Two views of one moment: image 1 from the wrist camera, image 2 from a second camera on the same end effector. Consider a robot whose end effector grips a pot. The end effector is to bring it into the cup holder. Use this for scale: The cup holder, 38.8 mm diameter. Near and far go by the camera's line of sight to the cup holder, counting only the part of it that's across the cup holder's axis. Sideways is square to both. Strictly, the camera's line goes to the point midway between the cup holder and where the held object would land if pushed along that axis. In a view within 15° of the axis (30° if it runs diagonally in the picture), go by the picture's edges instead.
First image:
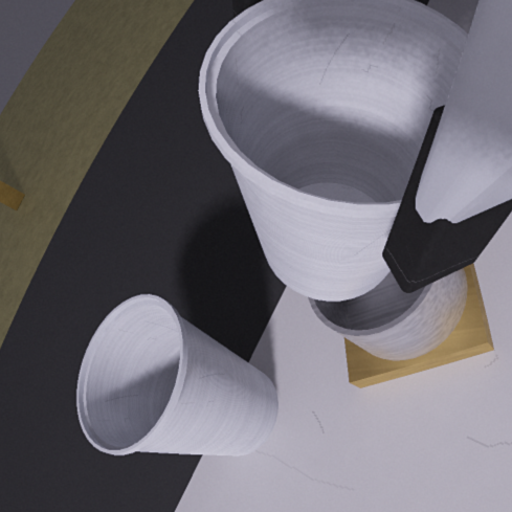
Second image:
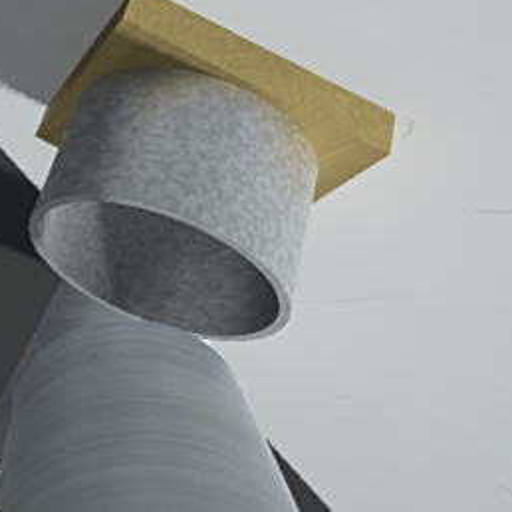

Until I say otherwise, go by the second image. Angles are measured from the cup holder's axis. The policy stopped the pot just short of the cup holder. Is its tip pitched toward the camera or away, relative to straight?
Its tip is pitched away from the camera.

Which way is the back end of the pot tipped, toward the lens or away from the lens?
Toward the lens

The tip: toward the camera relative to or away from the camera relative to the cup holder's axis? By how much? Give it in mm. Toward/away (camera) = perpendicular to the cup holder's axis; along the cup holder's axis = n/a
away, 1.0 mm

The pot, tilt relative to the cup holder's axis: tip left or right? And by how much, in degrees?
left, 17°

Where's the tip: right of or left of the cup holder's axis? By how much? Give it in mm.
right, 2.3 mm

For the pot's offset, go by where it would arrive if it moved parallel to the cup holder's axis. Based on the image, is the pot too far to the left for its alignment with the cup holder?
No
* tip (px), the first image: (330, 238)
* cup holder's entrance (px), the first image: (369, 264)
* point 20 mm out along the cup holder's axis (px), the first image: (333, 232)
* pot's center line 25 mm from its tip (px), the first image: (339, 183)
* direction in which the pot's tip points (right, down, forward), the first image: [0.00, 0.34, 0.94]
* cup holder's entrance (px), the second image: (153, 272)
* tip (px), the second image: (128, 414)
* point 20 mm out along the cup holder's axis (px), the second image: (116, 395)
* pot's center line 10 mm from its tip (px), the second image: (135, 472)
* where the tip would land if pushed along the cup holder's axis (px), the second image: (166, 280)
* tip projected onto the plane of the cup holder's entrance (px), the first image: (369, 272)
